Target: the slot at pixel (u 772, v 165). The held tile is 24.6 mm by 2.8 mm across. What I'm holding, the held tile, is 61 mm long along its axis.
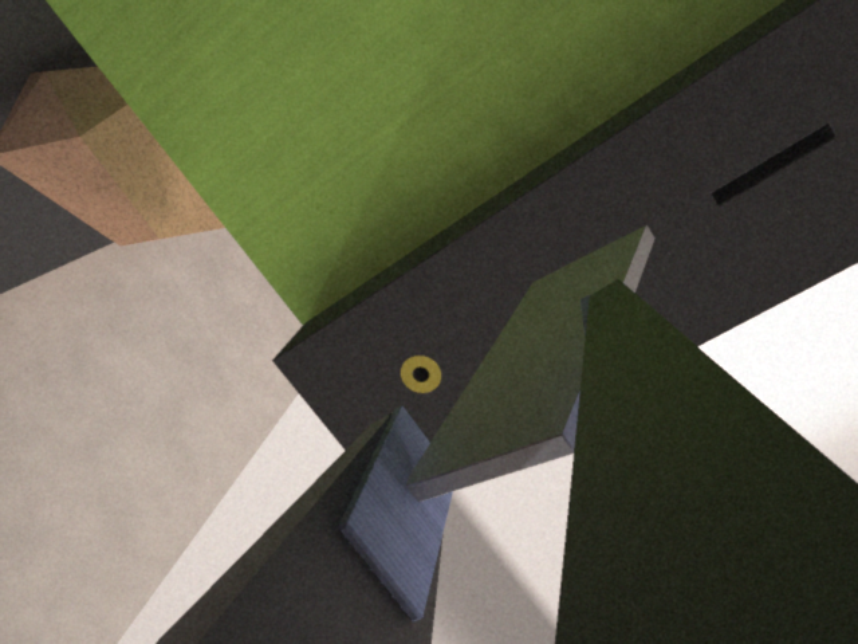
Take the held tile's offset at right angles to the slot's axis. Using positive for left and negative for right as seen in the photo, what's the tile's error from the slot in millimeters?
+36 mm
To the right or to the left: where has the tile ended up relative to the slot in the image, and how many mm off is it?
To the left, 36 mm
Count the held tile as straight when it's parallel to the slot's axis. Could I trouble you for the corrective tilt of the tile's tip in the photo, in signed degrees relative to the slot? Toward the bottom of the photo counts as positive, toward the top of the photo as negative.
+9°
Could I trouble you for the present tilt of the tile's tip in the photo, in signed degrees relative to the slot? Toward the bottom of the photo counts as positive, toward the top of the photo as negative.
-9°
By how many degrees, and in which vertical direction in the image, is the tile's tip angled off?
9° up
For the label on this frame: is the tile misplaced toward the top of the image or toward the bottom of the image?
Bottom
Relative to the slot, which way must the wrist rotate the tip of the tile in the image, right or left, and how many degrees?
Left, 14 degrees
